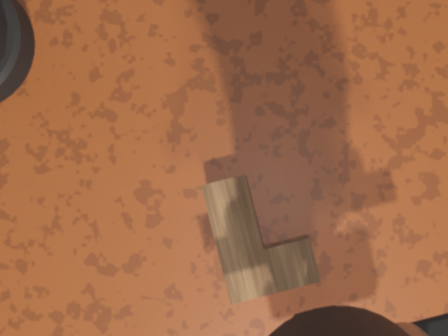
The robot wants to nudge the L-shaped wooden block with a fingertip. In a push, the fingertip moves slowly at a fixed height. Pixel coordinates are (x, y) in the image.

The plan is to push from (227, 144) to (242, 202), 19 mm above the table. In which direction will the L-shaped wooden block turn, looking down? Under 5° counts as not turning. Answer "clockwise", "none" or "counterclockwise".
none
